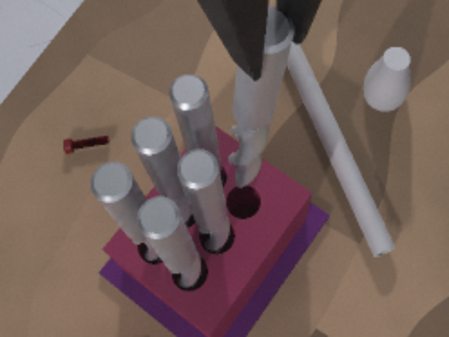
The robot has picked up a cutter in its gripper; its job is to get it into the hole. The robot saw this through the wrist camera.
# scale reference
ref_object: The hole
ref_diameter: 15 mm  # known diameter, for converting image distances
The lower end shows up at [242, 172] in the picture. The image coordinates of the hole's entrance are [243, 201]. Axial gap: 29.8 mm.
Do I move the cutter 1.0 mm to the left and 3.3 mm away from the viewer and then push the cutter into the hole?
Not yet. That move goes the wrong way. Swing the cutter's back end 4° to the left and 3° away from the viewer, pivoting on its lower end. Shift the cutter 1.0 mm to the left and 3.3 mm toward the viewer. Then guide it straight in.
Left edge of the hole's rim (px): [226, 203]
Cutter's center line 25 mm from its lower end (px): [246, 153]
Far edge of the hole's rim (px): [241, 185]
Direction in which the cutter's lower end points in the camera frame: [-0.08, 0.41, 0.91]
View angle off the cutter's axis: 16°
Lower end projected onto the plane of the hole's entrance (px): [244, 194]
